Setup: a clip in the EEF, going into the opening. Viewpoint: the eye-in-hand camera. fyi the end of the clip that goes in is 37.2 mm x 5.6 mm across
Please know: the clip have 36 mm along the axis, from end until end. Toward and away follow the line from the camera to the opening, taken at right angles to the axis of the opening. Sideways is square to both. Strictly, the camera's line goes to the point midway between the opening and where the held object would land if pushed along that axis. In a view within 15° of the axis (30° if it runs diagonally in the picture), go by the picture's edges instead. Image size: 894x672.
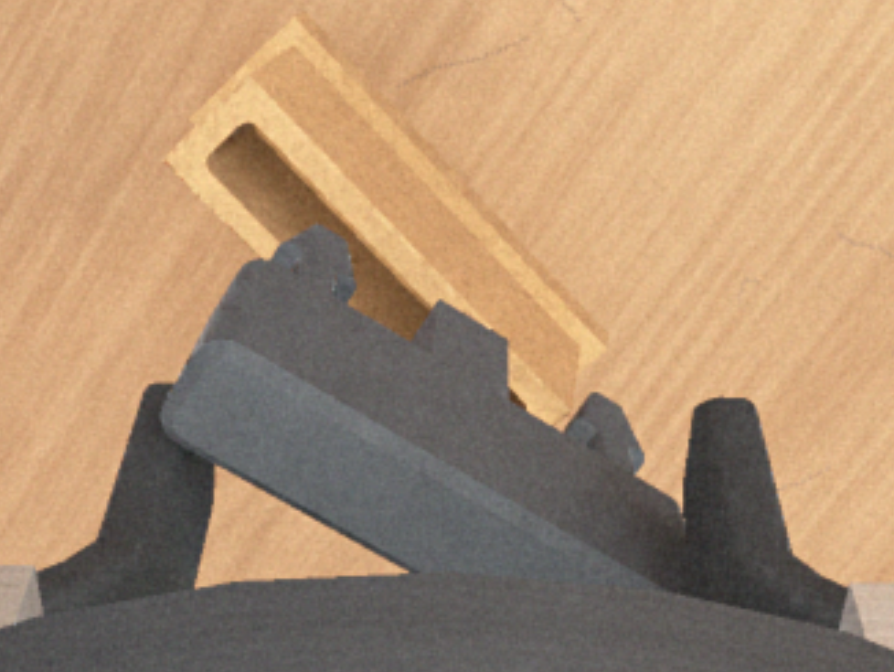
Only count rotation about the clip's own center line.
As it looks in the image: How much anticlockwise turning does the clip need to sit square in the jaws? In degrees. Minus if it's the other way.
31
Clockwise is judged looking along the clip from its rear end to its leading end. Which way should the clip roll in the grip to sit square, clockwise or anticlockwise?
Anticlockwise
